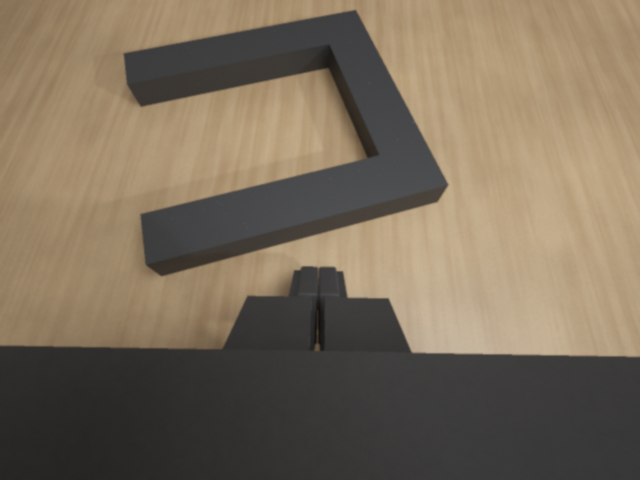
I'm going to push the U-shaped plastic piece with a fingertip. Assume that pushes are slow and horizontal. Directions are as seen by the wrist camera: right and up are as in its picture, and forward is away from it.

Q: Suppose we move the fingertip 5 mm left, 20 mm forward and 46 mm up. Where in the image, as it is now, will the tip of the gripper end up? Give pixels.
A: [306, 178]

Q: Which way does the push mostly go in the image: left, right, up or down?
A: up

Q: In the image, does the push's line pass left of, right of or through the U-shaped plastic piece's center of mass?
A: Through it

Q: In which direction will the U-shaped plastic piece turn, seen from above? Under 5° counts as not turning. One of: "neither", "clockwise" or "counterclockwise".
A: neither
